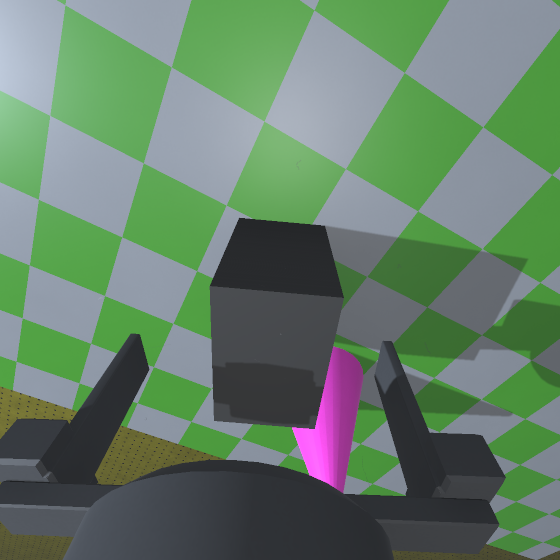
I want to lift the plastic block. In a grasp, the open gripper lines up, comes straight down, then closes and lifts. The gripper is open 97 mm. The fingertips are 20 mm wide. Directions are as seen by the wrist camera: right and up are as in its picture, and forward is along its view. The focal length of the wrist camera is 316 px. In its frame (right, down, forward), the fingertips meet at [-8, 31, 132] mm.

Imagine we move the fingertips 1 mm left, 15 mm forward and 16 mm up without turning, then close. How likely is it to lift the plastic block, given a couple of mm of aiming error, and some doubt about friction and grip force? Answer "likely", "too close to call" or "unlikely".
likely

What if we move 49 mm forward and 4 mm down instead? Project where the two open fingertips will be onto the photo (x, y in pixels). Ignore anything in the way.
[181, 338] and [351, 343]

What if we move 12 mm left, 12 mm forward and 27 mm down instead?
[131, 404] and [343, 411]
